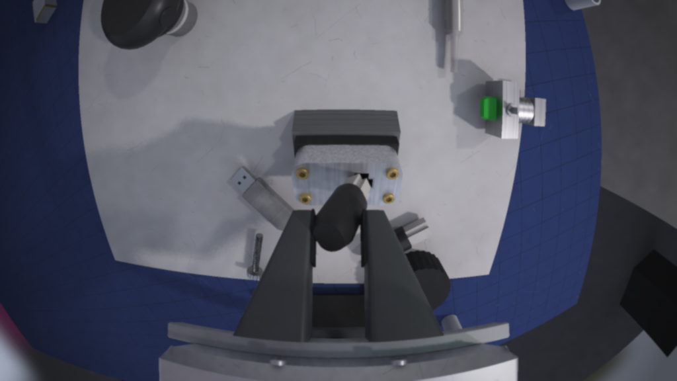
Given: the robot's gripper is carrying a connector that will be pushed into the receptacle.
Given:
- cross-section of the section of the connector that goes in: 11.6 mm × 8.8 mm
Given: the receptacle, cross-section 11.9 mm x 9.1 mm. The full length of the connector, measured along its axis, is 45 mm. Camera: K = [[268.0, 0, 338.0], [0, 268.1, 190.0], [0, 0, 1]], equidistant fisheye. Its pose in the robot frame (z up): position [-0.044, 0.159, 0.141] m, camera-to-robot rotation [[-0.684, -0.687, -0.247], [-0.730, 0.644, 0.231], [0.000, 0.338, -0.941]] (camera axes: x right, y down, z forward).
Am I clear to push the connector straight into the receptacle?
Not yet. Tilt the connector's tail end 14.7 degrees to the right and 17.5 degrees further from the camera, pivoting on its tip. Roll it 29.6 degrees clockwise, as seen from its tail end. Shift the connector 1.4 mm to the right. Then slide it straight in.

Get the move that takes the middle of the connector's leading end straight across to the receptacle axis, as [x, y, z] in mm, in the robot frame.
[-1.0, -1.0, 0.0]

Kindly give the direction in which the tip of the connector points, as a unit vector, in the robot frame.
[-0.14, -0.27, -0.95]

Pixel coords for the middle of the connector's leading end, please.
(358, 186)

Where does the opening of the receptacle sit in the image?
(361, 183)

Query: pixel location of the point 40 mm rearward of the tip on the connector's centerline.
(332, 230)

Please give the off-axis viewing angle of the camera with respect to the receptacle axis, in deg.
39.0 degrees

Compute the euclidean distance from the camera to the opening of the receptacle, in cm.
13.0 cm

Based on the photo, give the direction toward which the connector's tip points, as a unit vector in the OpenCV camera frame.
[0.29, -0.40, 0.87]

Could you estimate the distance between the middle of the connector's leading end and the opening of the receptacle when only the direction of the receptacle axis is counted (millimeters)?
2.6 mm

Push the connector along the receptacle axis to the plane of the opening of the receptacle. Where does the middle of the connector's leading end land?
(358, 183)
